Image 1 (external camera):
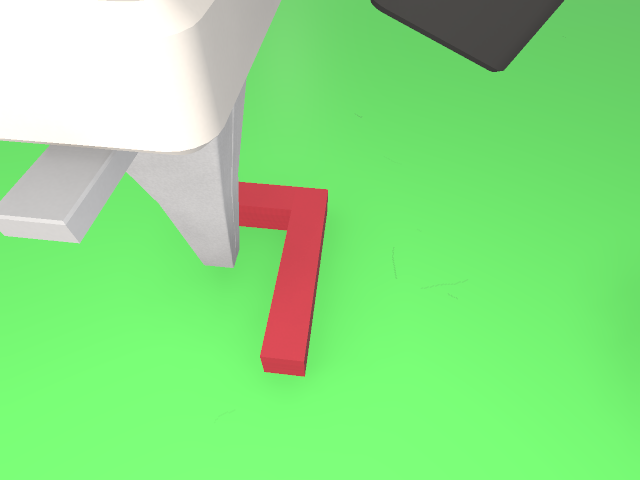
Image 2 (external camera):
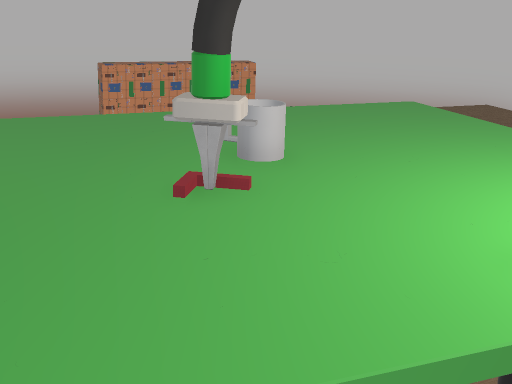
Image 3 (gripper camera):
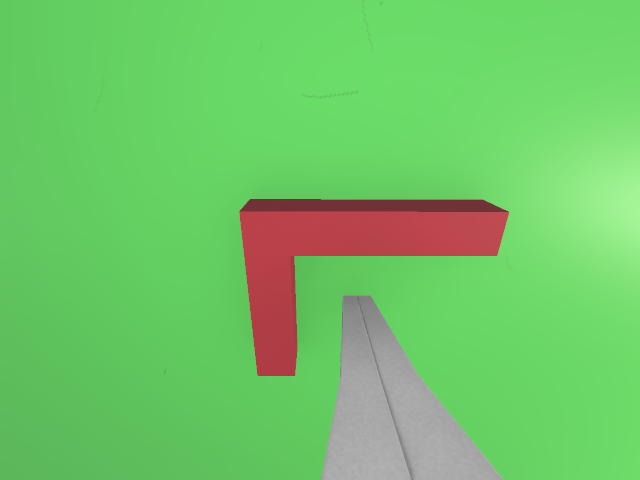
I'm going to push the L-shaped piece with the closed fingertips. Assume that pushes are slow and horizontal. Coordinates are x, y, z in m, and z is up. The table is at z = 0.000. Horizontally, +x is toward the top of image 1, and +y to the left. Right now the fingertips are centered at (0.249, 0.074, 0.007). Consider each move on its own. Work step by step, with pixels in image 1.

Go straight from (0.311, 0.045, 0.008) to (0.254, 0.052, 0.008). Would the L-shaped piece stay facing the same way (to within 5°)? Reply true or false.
Center of mass: (274, 241)
Path: (291, 166) to (272, 247)
The line of the push goes through the center of mass.
That leaves almost no lever to turn it.
Answer: true

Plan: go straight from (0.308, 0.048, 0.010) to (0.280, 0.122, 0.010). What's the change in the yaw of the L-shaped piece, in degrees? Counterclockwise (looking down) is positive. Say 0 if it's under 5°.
Center of mass: (274, 241)
Path: (287, 167) to (136, 203)
Looking along the push, its line passes 0.046 m right of the center of mass.
Pushing on the right turns it counterclockwise.
Answer: 14

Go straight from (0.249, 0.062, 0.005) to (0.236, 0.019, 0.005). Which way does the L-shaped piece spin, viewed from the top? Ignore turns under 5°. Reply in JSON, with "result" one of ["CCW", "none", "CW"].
Center of mass: (274, 241)
Path: (249, 259) to (344, 284)
Looking along the push, its line passes 0.011 m right of the center of mass.
Pushing on the right turns it counterclockwise.
Answer: {"result": "CCW"}
